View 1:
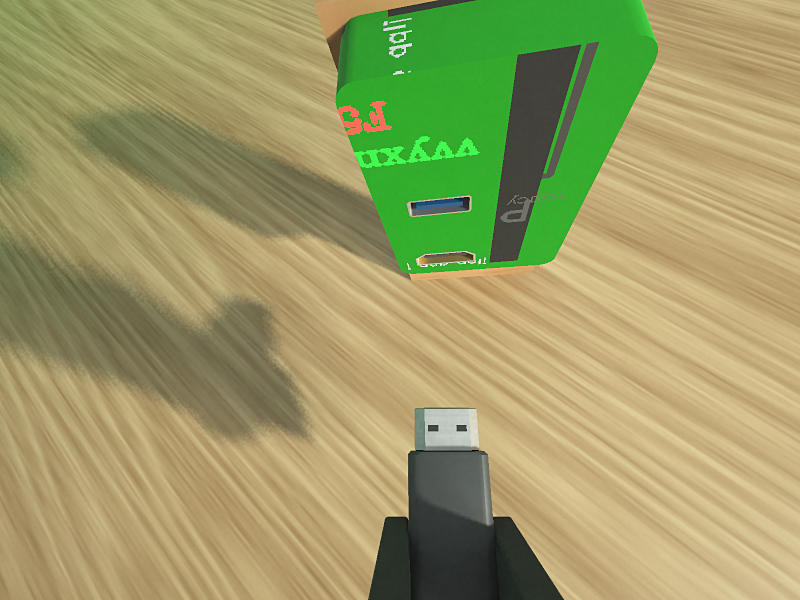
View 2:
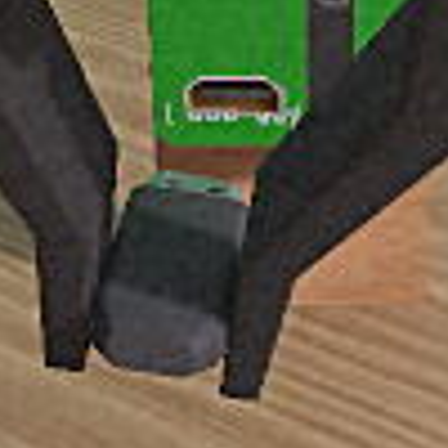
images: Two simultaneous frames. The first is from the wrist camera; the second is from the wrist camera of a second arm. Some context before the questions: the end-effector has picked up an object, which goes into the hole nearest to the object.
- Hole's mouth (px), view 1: (445, 257)
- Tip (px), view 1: (445, 408)
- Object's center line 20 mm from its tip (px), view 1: (449, 508)
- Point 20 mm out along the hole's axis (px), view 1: (448, 330)
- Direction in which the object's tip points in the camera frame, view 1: [0.00, -0.94, 0.35]
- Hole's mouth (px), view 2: (234, 95)
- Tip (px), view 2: (196, 189)
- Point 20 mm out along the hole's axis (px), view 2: (221, 143)
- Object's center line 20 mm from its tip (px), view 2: (179, 250)
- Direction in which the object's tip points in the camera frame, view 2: [0.05, -0.44, 0.90]
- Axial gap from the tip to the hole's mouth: 38 mm
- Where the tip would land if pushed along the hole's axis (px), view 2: (223, 92)
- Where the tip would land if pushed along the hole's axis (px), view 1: (438, 257)

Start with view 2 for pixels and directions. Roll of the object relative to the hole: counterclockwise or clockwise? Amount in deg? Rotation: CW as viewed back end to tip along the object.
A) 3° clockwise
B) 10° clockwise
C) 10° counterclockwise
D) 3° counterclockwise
B

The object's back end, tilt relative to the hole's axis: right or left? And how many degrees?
0°
